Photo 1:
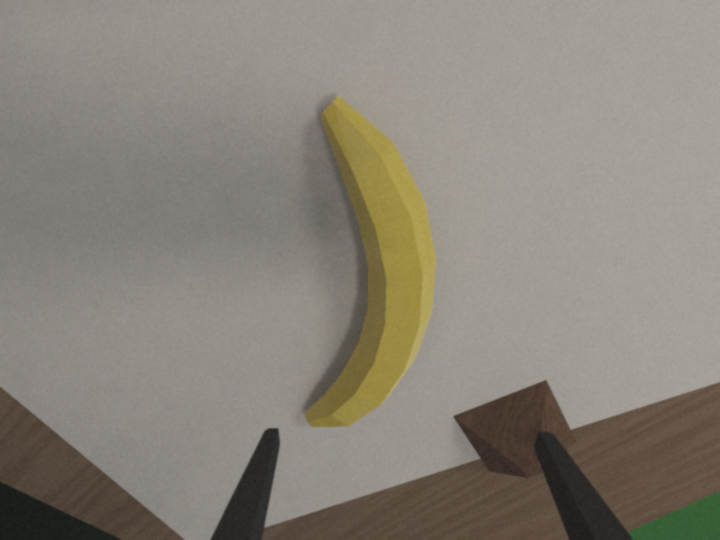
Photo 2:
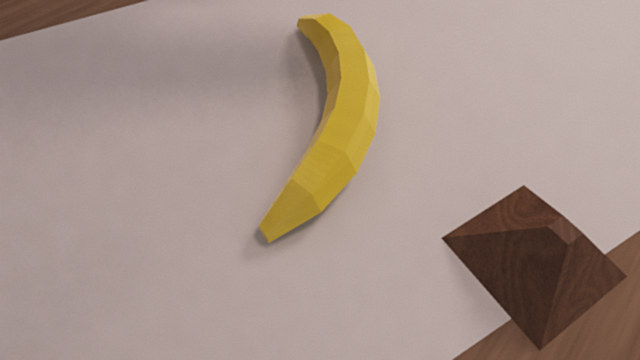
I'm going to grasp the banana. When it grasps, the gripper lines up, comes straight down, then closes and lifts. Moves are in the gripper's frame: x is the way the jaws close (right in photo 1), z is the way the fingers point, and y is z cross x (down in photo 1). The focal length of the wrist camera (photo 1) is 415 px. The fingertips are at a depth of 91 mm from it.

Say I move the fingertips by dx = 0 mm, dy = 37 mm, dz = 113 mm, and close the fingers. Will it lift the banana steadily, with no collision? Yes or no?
Yes
